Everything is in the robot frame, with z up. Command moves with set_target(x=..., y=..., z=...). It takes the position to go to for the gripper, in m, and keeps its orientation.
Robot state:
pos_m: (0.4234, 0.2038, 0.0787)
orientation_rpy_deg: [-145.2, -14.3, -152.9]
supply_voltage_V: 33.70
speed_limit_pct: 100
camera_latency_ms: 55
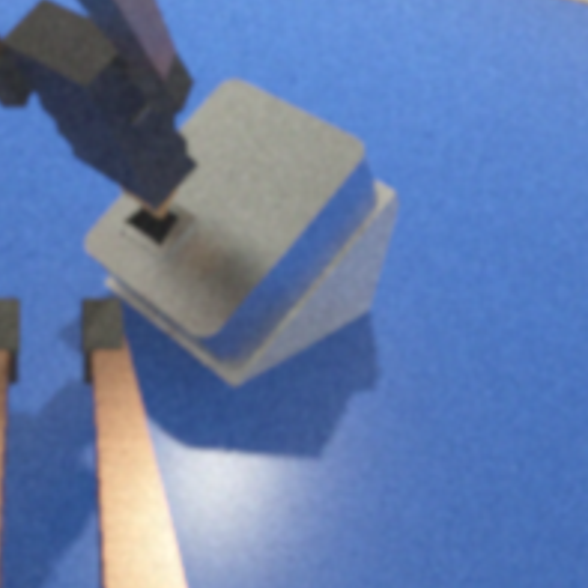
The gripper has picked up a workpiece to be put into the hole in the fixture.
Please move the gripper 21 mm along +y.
set_target(x=0.4234, y=0.2248, z=0.0787)
